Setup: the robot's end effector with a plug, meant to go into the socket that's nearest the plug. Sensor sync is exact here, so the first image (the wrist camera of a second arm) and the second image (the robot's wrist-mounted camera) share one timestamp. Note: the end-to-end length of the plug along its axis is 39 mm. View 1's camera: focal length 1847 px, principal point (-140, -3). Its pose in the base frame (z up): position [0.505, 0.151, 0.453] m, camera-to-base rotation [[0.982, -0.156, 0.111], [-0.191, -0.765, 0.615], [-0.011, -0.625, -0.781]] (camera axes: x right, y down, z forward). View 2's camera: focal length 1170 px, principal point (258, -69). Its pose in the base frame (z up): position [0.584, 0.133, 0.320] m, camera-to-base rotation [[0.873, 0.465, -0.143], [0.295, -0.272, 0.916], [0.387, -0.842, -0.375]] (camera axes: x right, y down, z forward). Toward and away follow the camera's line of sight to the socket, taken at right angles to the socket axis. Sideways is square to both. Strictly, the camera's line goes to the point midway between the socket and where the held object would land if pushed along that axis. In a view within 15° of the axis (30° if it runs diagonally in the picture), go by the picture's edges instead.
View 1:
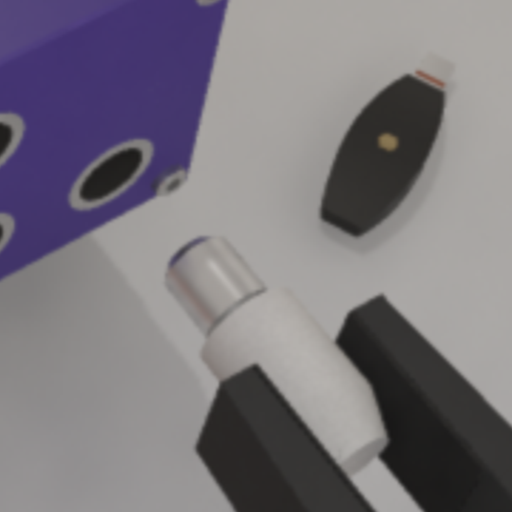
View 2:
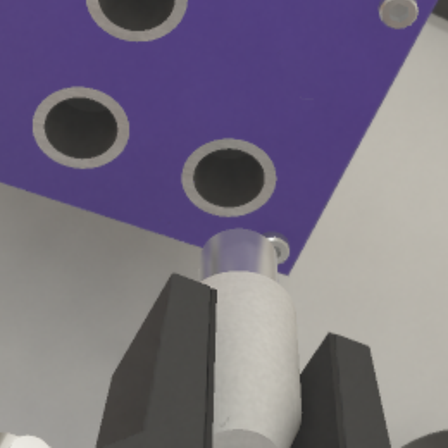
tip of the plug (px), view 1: (188, 254)
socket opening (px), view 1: (111, 174)
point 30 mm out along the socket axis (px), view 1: (229, 321)
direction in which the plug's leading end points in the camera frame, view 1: [-0.51, -0.67, 0.54]
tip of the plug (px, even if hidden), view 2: (238, 252)
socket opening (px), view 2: (229, 178)
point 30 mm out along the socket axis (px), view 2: (226, 304)
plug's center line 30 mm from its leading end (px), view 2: (237, 404)
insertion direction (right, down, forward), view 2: [-0.01, -0.41, 0.91]
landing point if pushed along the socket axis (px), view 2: (238, 182)
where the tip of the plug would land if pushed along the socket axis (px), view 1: (120, 170)
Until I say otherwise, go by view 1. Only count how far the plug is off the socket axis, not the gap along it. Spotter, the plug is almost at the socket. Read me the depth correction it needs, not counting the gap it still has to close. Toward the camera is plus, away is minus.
+1 mm
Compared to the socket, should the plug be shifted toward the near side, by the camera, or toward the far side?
Toward the near side, 1 mm.
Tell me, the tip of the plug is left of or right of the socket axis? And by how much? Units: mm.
right, 2 mm
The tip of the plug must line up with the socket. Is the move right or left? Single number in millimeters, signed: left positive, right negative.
+2
